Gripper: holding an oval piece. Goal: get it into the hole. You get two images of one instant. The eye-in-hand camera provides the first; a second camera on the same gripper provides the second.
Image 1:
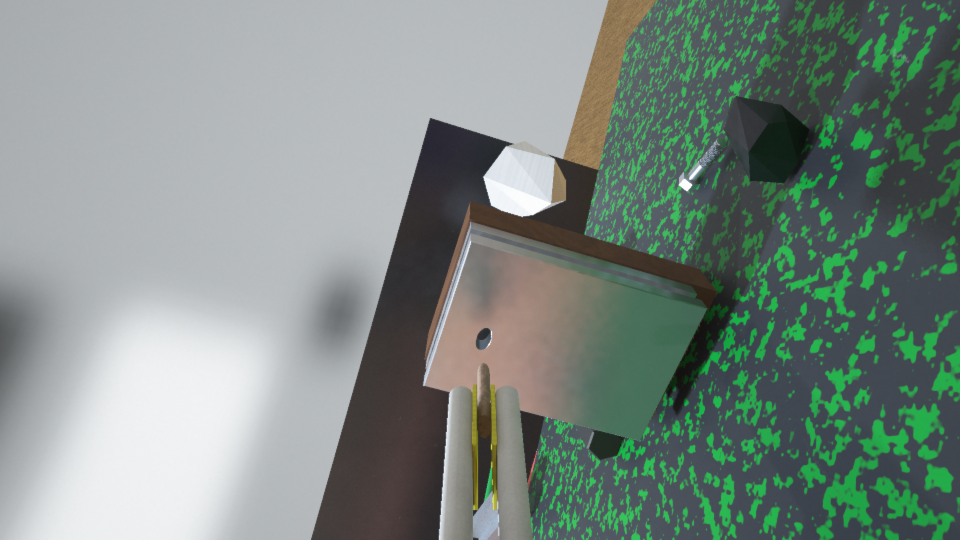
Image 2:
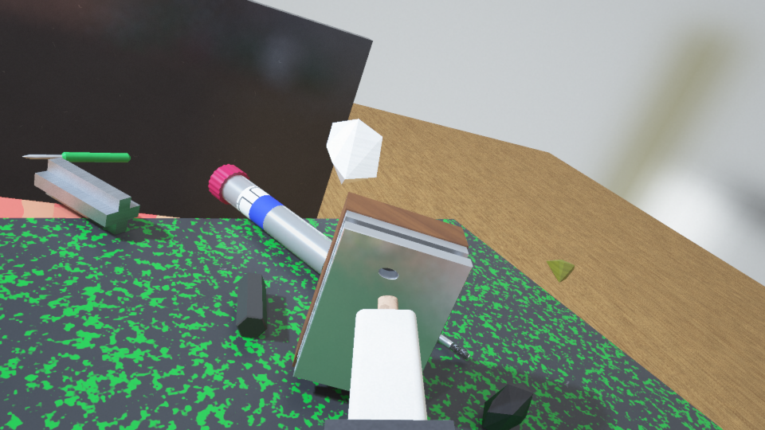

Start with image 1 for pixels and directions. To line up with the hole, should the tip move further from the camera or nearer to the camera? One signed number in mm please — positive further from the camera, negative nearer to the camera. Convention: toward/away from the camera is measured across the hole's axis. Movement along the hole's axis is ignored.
-0.6
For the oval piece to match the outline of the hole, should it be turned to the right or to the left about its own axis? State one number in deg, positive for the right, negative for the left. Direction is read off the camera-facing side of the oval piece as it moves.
18
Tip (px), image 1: (483, 373)
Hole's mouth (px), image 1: (483, 339)
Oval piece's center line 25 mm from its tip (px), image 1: (484, 420)
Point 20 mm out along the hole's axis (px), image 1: (484, 369)
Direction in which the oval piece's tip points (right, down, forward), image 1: [0.00, -0.40, 0.91]
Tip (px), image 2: (387, 299)
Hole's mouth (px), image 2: (388, 273)
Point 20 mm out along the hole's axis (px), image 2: (389, 297)
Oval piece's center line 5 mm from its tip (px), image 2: (387, 306)
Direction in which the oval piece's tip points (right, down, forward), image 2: [0.00, -0.40, 0.91]
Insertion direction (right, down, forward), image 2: [0.00, -0.40, 0.91]
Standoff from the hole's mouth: 21.7 mm
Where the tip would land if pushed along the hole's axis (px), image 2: (387, 273)
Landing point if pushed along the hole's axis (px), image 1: (483, 340)
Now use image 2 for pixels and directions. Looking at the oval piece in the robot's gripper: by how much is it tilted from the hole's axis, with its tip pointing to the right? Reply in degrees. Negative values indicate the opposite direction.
0
